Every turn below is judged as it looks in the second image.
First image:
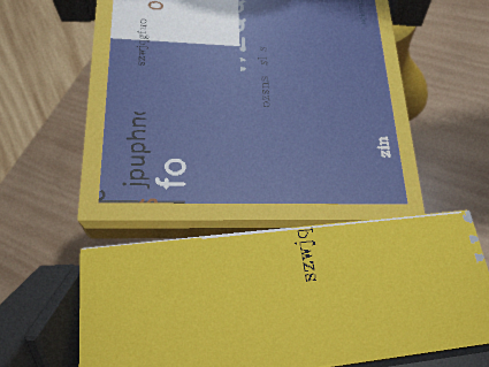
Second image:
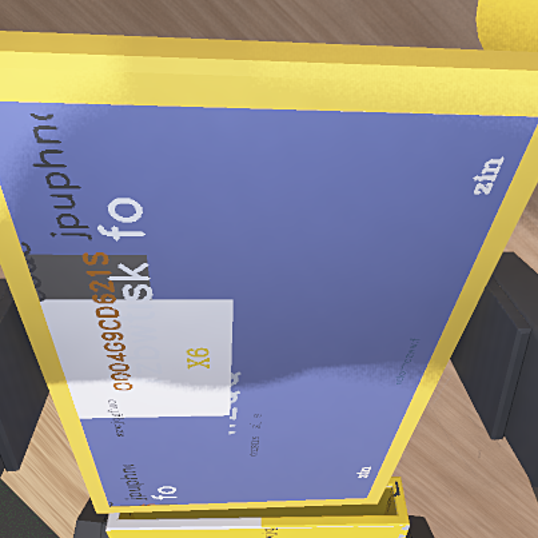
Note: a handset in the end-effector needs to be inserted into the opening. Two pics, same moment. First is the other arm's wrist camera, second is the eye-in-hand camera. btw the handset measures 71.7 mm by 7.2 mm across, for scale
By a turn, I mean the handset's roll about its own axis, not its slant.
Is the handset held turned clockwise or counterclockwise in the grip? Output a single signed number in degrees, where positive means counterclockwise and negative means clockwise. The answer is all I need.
0
